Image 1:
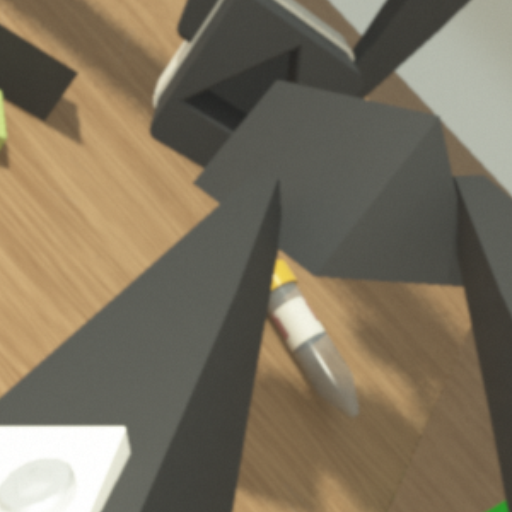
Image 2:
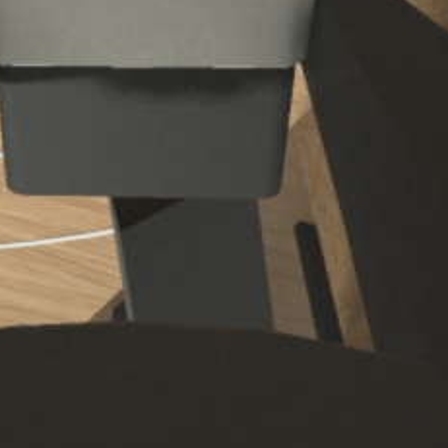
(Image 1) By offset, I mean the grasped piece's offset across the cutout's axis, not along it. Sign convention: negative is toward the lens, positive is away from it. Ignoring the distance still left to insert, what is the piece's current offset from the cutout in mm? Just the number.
5.4
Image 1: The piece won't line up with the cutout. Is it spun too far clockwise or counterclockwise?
It's spun 20° too far counterclockwise.
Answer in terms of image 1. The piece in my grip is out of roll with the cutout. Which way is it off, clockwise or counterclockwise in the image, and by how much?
Counterclockwise, by 20°.
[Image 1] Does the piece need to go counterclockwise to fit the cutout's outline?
No
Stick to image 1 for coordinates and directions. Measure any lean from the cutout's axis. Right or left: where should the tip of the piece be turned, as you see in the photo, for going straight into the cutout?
right
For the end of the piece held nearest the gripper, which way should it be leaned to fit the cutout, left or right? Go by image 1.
left
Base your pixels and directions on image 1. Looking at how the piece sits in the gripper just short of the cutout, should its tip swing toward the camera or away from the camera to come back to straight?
Its tip should swing 10° toward the camera.
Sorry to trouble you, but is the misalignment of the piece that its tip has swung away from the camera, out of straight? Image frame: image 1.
Yes
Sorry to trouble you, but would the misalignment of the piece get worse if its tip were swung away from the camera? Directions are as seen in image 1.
Yes
